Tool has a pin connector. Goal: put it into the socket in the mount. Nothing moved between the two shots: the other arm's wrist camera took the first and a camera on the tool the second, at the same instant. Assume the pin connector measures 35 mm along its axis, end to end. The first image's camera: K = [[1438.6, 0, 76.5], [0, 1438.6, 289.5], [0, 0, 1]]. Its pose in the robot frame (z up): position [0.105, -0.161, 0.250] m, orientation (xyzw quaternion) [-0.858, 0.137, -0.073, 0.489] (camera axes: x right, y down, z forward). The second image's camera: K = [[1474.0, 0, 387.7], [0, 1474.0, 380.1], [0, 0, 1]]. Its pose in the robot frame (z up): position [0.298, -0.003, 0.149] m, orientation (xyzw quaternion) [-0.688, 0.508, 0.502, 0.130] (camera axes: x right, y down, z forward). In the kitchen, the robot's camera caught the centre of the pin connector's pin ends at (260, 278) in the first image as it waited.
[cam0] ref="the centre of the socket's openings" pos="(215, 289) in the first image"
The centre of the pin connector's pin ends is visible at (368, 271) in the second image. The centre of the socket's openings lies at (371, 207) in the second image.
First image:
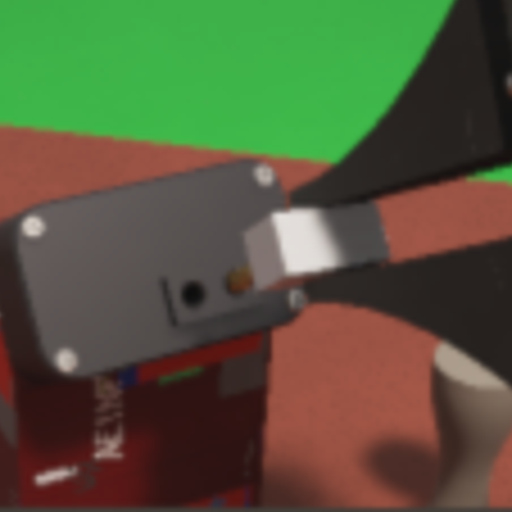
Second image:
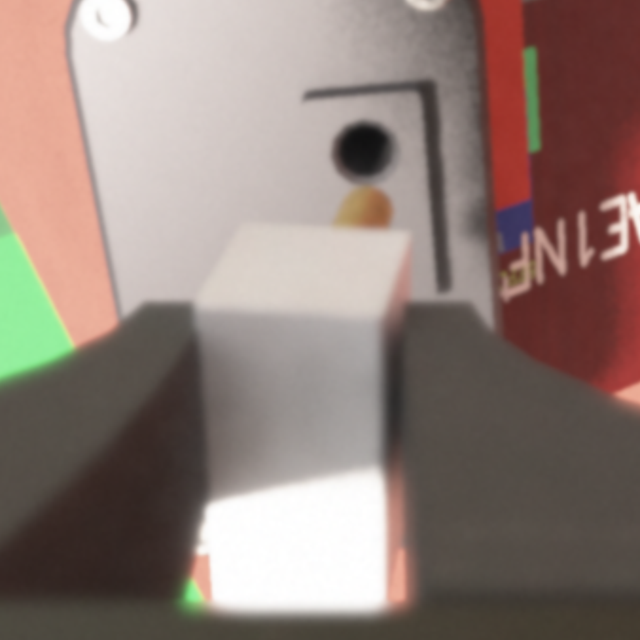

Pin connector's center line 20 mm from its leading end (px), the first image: (300, 255)
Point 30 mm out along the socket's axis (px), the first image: (274, 275)
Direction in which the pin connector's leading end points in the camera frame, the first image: [-0.32, 0.24, 0.92]
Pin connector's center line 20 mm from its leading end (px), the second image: (329, 371)
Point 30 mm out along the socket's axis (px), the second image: (367, 335)
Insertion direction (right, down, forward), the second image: [0.00, -0.47, 0.88]
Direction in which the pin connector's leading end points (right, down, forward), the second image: [0.14, -0.47, 0.87]
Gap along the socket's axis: 2.01 cm
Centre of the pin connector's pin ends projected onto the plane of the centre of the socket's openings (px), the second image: (370, 192)
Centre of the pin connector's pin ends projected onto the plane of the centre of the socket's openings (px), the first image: (222, 288)
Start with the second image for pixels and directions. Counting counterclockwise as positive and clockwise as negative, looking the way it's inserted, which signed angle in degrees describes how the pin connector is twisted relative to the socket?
-5°
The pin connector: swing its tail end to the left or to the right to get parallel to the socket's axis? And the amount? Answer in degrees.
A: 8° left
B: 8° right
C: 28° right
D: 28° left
B
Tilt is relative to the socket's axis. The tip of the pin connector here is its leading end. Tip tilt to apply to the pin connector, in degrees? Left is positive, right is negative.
+8°
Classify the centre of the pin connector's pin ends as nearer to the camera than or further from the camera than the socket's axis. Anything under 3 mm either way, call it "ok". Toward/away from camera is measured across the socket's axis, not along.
ok
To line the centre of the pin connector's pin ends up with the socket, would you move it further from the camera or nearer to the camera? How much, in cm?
0.17 cm further
